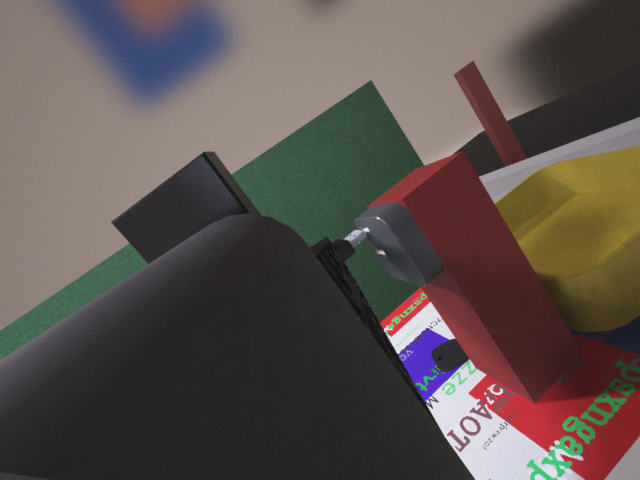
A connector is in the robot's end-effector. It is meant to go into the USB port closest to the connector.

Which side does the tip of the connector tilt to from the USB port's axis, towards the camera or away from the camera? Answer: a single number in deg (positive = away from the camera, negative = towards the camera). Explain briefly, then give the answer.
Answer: If it were straight, the connector would be seen about 73° from end-on
It's seen about 70° from end-on
Its tail end leans 73 - 70 = 3° towards the camera, so its tip points away from the camera
Final answer: +3
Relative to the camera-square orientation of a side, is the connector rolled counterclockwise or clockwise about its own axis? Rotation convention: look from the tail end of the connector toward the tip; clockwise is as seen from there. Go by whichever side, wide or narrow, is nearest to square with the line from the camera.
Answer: clockwise
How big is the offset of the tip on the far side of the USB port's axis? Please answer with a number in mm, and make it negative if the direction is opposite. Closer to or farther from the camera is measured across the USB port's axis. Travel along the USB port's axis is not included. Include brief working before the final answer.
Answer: Tip at (361, 232), USB port at (364, 230)
Gap along the axis ≈ 2.2 mm
Pushed straight in, it lands at (363, 230)
Its miss has a component of 1.0 px away from the camera
Scale that way ≈ 0.51 px/mm
Offset = 1.0 / 0.51 = 2.0 mm
Final answer: +2.0
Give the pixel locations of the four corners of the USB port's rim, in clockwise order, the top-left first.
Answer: (358, 227), (366, 226), (371, 233), (363, 233)
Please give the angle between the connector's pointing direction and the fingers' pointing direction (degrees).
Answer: 67°
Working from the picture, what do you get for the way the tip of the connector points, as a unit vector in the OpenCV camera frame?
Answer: [0.76, -0.61, 0.22]
